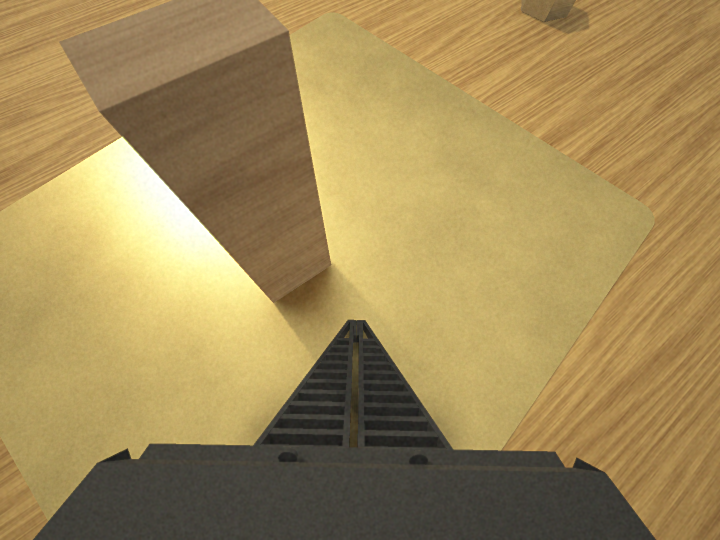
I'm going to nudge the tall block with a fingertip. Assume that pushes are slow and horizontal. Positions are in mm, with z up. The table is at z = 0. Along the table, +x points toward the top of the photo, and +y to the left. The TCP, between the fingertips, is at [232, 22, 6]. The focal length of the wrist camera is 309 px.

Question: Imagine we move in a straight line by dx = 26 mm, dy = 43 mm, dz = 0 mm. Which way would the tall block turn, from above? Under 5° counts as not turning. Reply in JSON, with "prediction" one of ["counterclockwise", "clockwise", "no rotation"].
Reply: {"prediction": "clockwise"}

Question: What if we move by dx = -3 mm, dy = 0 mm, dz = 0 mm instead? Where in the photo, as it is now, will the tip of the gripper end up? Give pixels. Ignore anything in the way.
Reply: [356, 328]

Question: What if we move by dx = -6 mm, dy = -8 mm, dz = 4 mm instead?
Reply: [371, 334]
